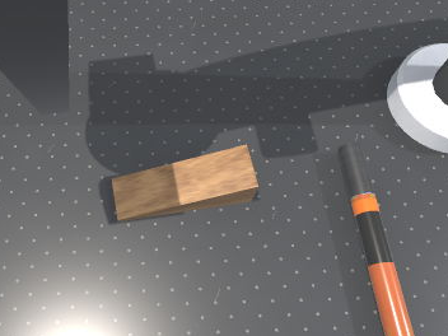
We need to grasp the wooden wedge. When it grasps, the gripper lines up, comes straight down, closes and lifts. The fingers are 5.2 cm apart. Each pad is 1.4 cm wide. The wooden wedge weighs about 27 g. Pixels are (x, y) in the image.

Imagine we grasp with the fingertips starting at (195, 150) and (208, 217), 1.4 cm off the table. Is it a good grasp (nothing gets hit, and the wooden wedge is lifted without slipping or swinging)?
Yes.
